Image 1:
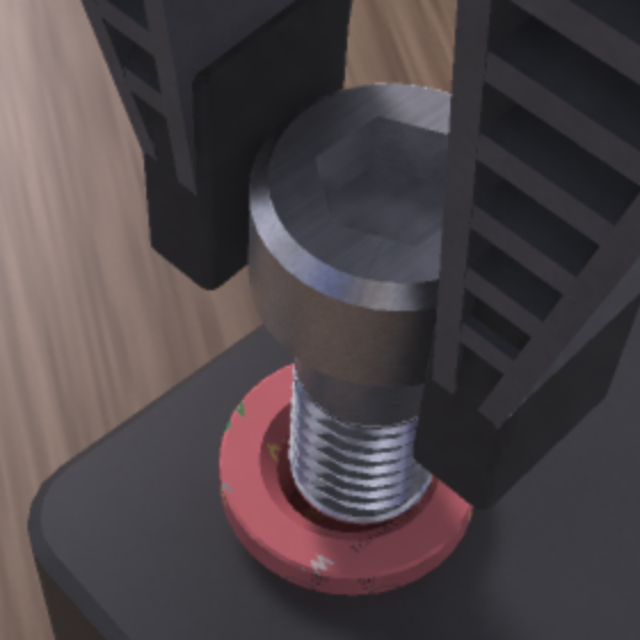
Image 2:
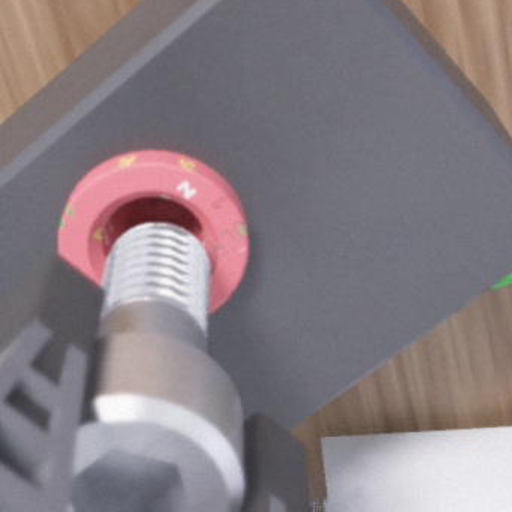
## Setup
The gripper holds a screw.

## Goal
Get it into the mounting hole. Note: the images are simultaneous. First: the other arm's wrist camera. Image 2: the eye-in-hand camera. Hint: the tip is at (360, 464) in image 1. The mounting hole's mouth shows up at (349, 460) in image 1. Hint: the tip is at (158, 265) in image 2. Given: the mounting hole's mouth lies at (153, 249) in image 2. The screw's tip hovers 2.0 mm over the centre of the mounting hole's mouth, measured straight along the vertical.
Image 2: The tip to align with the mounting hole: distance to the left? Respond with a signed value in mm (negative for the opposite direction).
1.2
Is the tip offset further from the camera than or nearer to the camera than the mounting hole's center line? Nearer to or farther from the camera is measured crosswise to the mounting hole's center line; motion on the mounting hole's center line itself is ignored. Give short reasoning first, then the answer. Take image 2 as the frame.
Image 2: tip at (158, 265), mounting hole at (153, 249)
Image 1: tip at (360, 464), mounting hole at (349, 460)
Let g be the gap along the axis, d the offset away from image 2's camera, and s the offset to the right in image 2
s ≈ 1.2 mm
In image 2 it looks 2.3 mm out along the axis: 0.51 g + 0.86 d - 0.01 s = 2.3
In image 1 it looks -0.4 mm out along the axis: 0.51 g - 0.86 d - 0.03 s = -0.4
Solving: g = 1.9 mm, d = 1.6 mm
Final answer: further
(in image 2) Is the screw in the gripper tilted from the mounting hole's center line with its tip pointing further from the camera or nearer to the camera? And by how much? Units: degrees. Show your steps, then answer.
If it were straight, the screw would be seen about 32° from end-on
It's seen about 32° from end-on
Its tail end leans 32 - 32 = 0°
Final answer: 0 degrees
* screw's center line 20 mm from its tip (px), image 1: (373, 363)
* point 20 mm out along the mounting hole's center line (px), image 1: (361, 360)
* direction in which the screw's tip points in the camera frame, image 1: [0.01, 0.49, 0.87]
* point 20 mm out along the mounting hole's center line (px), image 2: (142, 325)
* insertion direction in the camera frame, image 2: [0.00, -0.36, 0.93]
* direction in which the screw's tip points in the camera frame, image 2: [0.00, -0.36, 0.93]
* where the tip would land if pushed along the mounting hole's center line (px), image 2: (159, 258)
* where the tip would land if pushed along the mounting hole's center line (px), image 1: (359, 473)
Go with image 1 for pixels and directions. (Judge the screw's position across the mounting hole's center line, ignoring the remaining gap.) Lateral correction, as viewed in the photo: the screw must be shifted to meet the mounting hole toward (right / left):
Left
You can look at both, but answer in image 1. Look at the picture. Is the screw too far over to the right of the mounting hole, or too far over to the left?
right
